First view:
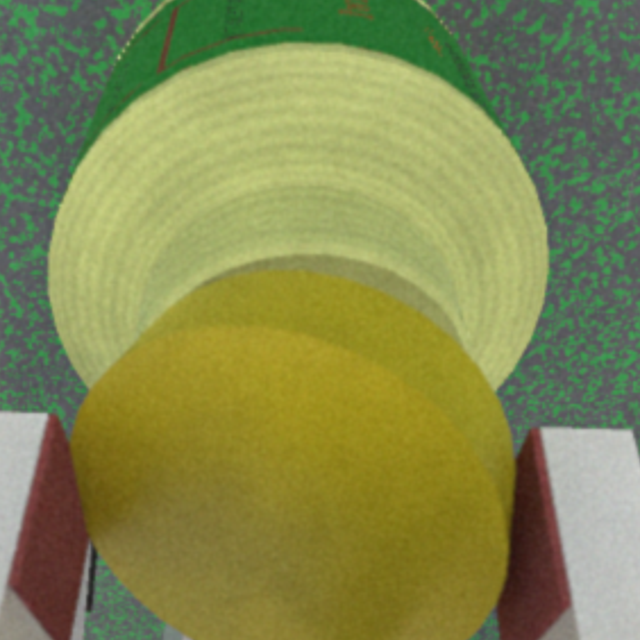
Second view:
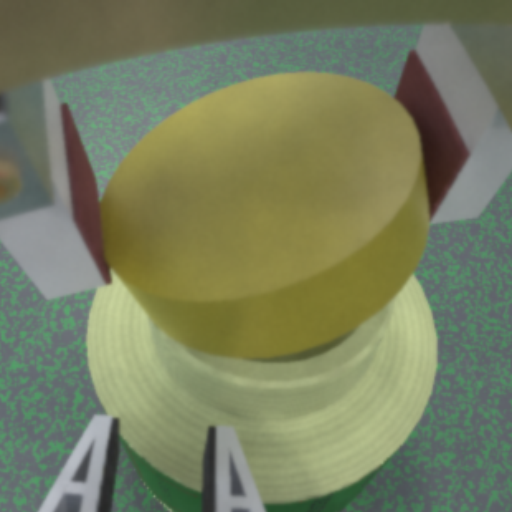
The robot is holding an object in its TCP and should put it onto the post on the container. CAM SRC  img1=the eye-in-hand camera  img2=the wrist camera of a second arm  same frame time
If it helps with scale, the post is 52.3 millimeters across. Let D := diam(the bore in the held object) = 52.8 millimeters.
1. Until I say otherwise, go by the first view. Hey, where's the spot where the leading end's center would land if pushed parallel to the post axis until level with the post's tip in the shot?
[301, 401]
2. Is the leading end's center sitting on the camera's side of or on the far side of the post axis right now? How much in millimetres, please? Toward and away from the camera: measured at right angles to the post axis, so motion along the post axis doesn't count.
0.0 mm
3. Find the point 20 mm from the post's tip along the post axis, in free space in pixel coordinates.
[307, 500]
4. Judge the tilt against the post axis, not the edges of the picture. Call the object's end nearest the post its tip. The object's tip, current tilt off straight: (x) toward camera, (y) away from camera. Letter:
y
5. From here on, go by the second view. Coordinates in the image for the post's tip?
[270, 268]
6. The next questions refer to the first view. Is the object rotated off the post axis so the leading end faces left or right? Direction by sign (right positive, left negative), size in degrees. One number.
17
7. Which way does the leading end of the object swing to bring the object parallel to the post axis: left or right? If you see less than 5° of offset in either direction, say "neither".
left
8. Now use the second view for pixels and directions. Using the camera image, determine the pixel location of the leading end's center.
[274, 227]
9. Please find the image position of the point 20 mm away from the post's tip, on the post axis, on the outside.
[277, 201]
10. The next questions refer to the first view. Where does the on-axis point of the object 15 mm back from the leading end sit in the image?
[273, 530]
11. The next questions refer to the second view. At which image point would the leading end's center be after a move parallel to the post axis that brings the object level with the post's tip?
[270, 268]
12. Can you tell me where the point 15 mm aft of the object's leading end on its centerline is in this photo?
[249, 167]
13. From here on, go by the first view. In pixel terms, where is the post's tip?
[301, 400]
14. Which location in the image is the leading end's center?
[304, 461]
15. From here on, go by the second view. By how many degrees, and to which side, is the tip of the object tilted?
20° to the right
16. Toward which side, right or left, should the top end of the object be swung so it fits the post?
right
